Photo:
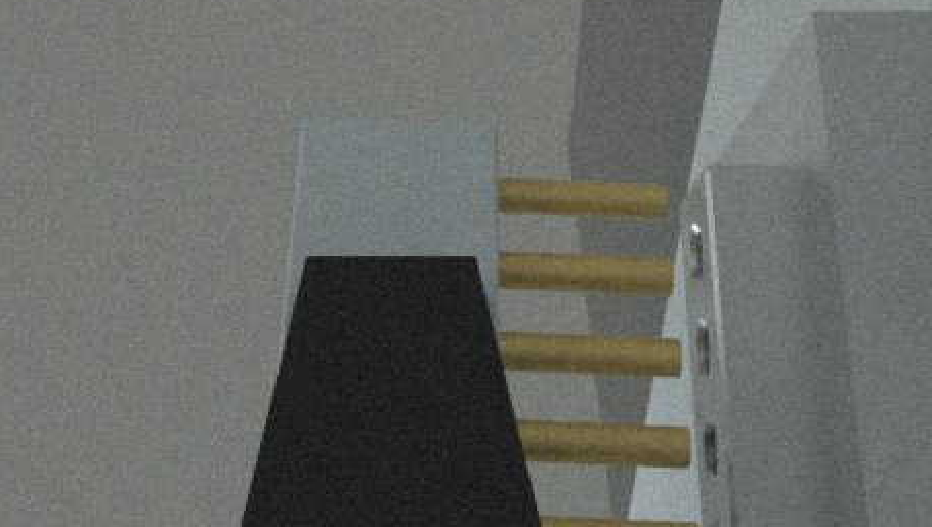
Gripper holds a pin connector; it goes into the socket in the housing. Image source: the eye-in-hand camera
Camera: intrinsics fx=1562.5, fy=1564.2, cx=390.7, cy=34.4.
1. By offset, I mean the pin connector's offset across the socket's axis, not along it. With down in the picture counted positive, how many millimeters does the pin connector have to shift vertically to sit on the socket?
7.2 mm
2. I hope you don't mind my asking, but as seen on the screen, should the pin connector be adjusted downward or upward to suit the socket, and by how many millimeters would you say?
Downward, 7.2 mm
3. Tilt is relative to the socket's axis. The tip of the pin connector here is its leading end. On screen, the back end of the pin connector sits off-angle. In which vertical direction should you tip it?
Down
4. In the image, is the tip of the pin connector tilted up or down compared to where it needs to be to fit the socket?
down
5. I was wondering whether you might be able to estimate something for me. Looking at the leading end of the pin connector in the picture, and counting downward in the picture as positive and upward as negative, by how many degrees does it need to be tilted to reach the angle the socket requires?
-2°
